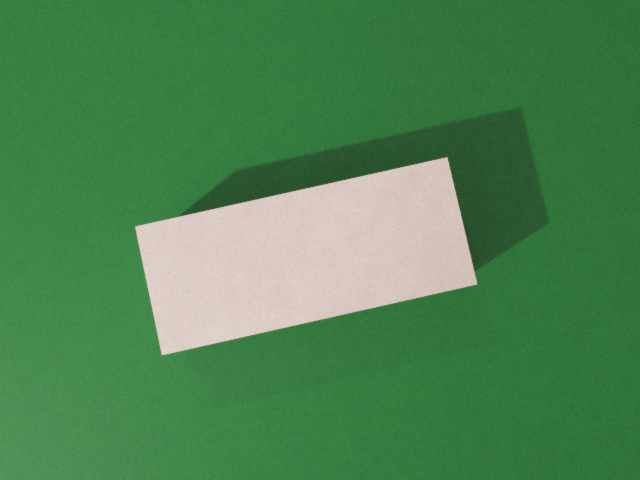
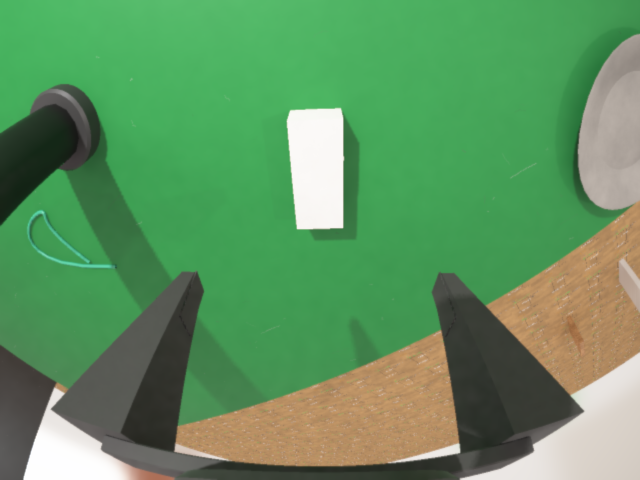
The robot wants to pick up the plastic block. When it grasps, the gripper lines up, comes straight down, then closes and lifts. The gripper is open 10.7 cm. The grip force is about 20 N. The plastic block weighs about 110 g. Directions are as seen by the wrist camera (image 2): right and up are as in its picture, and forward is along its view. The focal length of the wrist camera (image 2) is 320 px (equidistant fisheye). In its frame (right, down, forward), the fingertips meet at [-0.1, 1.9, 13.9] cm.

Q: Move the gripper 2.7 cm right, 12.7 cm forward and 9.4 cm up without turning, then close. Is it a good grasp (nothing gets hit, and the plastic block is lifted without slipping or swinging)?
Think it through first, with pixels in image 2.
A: Open fingertips: [287, 151] and [410, 154]
Their height above the table: 0.8 cm
Way in: clear.
The fingers overlap it by 2.1 cm from their tips.
Width at the pads: 4.4 cm
Once gripped, the pads press on it about 10° from head-on.
Weight: about 110 g
Center of mass: [317, 171], 1.6 cm horizontally from the middle of where it's gripped
The pads can hold that.
Answer: Yes

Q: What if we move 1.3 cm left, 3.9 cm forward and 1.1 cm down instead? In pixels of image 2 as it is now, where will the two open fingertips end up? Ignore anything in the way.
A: [204, 291] and [388, 293]

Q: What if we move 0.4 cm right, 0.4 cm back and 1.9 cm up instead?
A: [204, 240] and [446, 241]

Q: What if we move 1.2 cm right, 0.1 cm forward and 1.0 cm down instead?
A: [227, 303] and [457, 302]

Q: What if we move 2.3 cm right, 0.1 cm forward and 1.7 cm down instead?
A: [250, 317] and [475, 313]

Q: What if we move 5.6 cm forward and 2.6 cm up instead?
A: [233, 227] and [404, 228]

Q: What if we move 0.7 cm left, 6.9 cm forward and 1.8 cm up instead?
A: [227, 241] and [388, 242]

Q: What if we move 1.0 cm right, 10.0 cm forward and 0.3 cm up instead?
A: [261, 260] and [402, 260]

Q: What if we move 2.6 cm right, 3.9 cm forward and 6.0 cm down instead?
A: [271, 372] and [445, 366]
